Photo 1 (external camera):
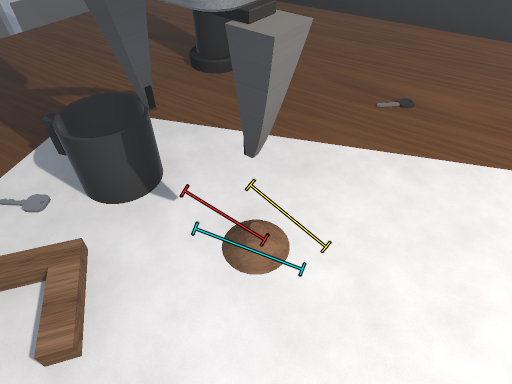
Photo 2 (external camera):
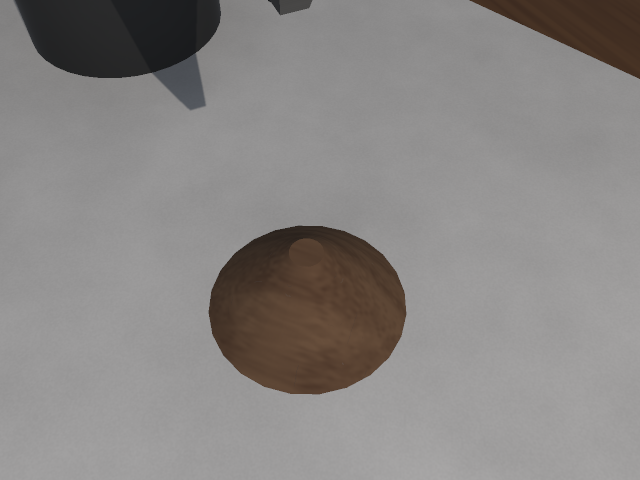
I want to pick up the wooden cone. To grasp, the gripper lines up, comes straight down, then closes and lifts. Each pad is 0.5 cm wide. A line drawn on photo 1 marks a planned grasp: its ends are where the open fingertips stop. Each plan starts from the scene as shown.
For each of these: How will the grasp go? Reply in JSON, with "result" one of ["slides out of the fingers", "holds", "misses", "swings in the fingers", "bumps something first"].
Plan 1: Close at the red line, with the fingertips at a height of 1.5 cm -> {"result": "bumps something first"}
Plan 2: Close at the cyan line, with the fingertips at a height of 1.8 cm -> {"result": "misses"}
